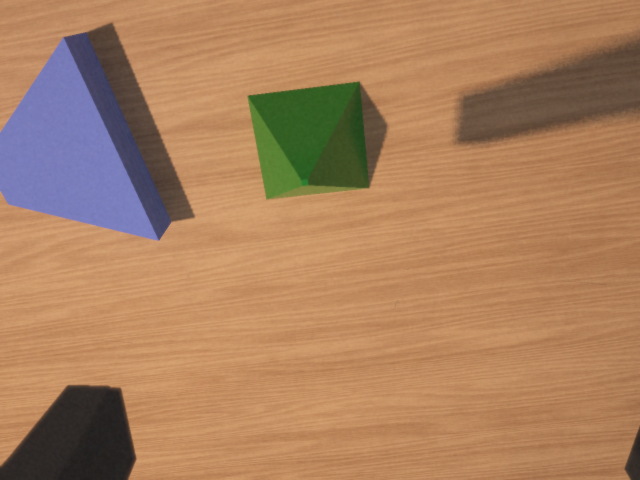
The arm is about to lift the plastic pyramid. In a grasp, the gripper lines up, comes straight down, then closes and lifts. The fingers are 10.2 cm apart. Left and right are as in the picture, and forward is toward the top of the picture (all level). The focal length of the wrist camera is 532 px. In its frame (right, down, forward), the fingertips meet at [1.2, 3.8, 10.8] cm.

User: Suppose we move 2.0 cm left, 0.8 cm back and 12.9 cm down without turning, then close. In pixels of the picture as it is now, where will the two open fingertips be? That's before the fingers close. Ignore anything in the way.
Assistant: [190, 210] and [429, 212]

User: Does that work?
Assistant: No

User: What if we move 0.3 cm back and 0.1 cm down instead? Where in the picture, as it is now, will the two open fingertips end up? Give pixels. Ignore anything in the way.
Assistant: [132, 430] and [630, 439]

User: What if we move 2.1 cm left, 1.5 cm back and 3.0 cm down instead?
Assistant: [100, 380] and [483, 387]

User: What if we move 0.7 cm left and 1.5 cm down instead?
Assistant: [124, 372] and [570, 379]

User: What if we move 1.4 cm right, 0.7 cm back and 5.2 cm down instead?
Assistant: [239, 309] and [587, 313]
